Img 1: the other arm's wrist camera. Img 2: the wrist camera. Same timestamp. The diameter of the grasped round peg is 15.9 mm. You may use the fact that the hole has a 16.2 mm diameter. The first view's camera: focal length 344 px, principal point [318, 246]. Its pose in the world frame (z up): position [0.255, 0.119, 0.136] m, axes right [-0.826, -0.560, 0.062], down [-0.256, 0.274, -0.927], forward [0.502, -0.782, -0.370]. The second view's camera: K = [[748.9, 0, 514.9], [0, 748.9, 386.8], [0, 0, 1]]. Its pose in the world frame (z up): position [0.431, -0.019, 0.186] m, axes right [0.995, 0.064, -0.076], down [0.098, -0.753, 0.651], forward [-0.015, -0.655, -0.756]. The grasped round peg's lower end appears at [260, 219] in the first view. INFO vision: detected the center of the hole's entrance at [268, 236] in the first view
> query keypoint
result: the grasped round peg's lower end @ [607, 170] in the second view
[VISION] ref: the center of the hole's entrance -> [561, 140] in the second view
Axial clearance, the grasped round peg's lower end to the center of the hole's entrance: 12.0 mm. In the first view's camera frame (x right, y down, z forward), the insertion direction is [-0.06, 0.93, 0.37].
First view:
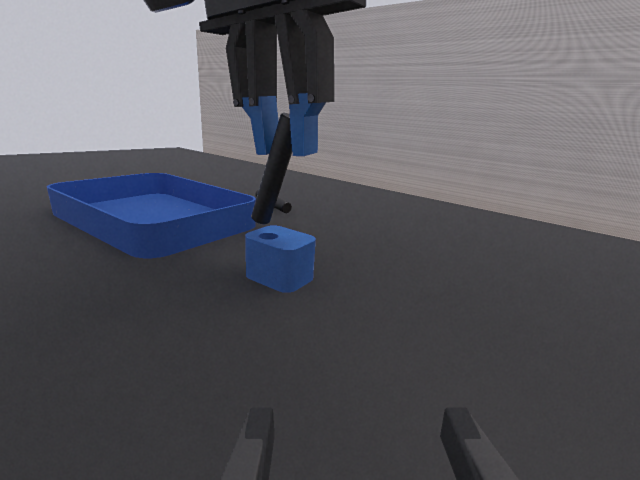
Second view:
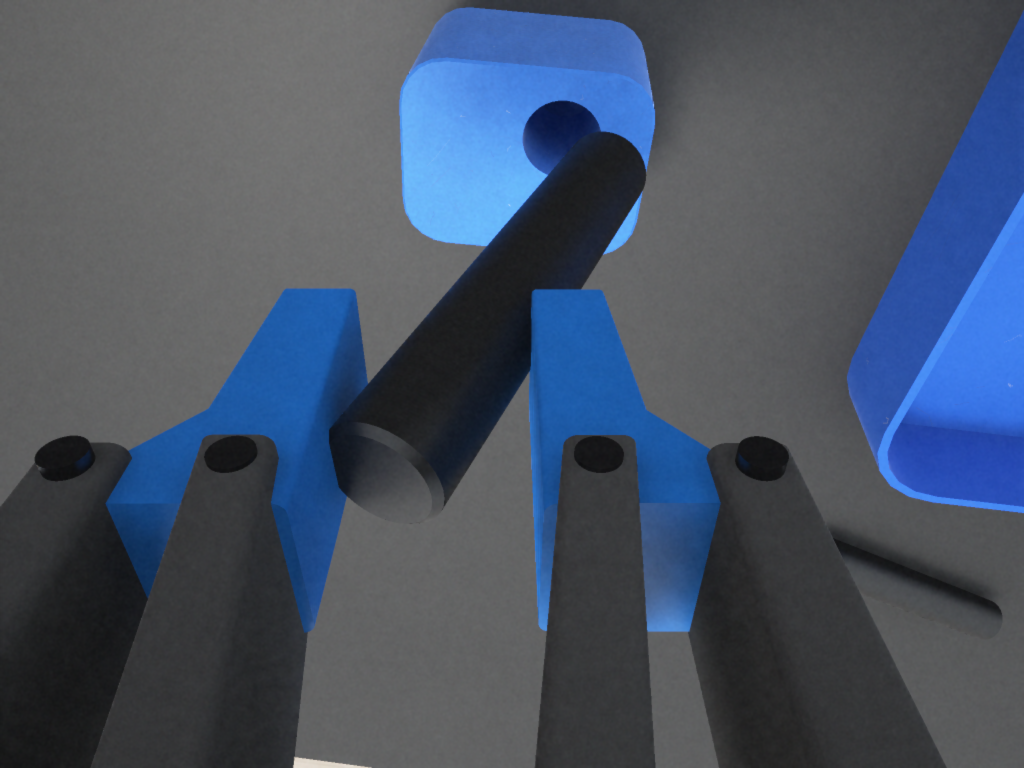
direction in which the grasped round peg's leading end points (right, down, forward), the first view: [-0.34, 0.81, 0.48]
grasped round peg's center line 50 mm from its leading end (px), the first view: [277, 163]
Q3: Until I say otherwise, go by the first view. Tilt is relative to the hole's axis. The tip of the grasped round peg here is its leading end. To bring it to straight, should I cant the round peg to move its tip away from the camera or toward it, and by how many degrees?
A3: Tip toward the camera, 11°
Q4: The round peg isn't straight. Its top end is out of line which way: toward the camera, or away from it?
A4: toward
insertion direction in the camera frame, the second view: [0.08, -0.65, 0.76]
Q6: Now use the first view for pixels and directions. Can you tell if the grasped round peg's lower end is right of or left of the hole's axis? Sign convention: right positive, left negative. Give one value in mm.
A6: -7
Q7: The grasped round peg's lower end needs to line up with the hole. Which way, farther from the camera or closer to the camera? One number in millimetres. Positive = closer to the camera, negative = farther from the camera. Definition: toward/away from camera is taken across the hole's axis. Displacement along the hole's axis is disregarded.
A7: 6
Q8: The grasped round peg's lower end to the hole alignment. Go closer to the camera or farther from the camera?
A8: closer
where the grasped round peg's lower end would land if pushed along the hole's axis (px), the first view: [260, 233]
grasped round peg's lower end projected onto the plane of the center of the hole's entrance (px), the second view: [606, 144]
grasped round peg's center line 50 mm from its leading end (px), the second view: [503, 311]
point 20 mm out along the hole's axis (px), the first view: [268, 212]
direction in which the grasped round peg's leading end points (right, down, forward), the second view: [0.39, -0.61, 0.69]
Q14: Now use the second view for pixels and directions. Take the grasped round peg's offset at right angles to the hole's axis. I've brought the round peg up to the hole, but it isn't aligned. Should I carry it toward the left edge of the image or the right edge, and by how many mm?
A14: The left edge, 9 mm
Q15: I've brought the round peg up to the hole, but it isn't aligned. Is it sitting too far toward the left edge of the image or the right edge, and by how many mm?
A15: The right edge, 9 mm
